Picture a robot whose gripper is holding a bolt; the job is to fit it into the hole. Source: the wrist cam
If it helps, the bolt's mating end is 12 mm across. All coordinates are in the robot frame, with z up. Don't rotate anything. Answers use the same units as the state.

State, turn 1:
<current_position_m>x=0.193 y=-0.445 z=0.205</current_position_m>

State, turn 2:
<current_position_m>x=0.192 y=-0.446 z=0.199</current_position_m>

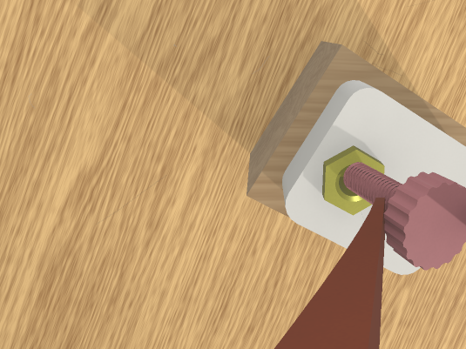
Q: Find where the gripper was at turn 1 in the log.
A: x=0.193 y=-0.445 z=0.205
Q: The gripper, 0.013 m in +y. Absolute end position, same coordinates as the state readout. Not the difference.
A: x=0.192 y=-0.433 z=0.199
